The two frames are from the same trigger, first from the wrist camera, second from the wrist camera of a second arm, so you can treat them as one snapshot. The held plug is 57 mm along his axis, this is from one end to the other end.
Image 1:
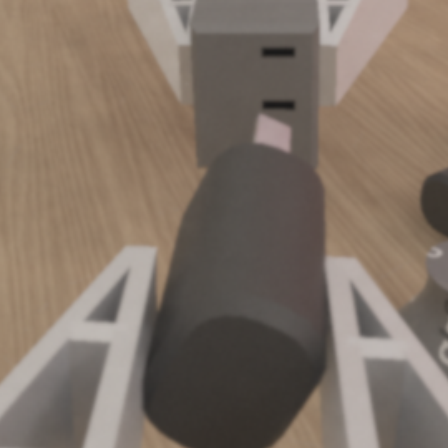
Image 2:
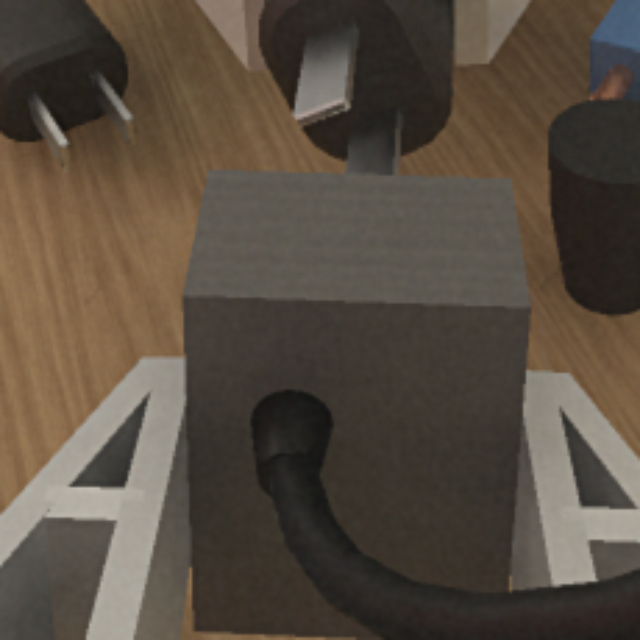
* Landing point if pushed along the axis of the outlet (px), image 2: [340, 294]
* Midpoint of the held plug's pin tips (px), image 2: [346, 159]
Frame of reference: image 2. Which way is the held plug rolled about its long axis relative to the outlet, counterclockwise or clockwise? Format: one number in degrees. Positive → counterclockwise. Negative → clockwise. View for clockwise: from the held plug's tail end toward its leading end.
-26
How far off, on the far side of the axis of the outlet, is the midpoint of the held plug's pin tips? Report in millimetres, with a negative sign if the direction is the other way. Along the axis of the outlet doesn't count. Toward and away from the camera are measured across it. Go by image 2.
+1.9
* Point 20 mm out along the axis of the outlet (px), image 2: [312, 162]
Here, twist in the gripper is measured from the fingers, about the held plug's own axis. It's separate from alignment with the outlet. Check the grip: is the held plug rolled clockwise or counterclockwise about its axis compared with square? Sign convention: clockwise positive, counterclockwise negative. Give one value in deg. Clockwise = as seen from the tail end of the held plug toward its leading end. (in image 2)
+23
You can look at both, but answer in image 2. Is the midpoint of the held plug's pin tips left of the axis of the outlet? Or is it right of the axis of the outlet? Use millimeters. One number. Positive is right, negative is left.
+3.6
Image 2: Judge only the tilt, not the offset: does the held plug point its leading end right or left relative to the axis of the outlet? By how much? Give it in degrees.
Left, 2°
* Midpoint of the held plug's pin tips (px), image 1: [258, 148]
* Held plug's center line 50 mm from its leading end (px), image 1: [234, 347]
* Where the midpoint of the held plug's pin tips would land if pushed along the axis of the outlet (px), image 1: [262, 87]
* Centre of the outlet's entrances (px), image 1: [278, 78]
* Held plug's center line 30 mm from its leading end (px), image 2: [359, 33]
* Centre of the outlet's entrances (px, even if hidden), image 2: [303, 274]
